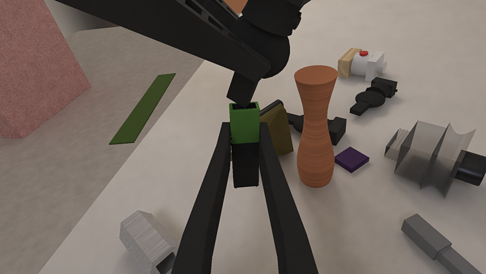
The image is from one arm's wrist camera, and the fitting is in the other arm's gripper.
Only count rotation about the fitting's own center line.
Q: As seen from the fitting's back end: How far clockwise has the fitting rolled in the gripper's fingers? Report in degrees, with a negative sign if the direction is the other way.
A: 31
